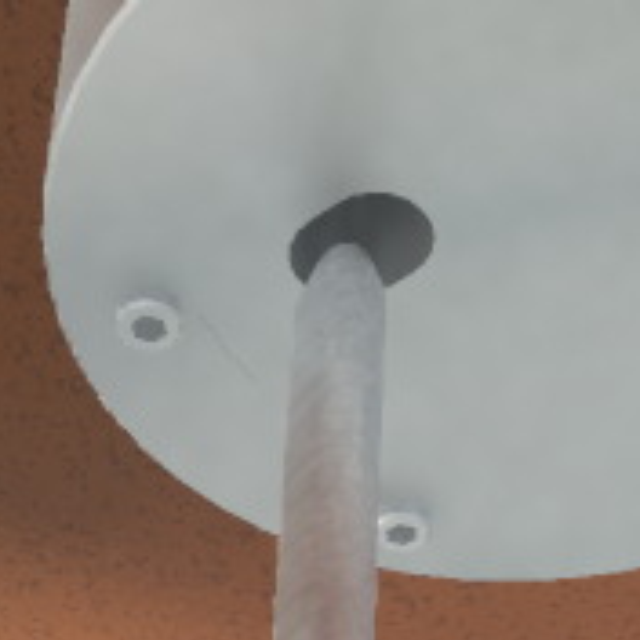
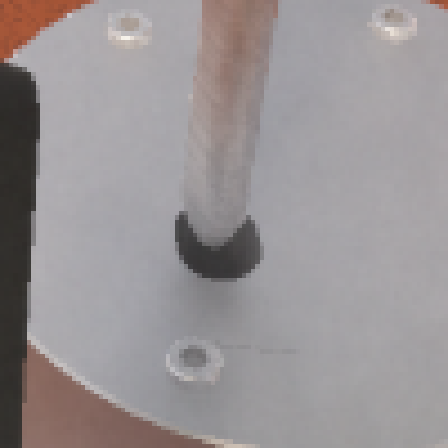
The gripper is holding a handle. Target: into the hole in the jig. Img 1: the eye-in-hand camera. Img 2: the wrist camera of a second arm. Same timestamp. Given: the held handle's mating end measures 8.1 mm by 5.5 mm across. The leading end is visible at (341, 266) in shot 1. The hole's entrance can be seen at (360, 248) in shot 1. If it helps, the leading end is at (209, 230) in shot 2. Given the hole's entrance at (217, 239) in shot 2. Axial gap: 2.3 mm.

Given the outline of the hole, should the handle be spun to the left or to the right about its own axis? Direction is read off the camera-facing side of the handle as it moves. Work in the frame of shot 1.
Right
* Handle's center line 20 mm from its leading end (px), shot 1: (330, 480)
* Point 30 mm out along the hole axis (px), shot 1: (348, 573)
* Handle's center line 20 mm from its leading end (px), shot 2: (228, 86)
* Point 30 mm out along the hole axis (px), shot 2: (249, 17)
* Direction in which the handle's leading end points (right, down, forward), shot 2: [-0.13, 0.71, 0.69]
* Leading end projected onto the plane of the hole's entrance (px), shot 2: (207, 246)
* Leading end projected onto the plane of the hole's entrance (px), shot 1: (342, 243)
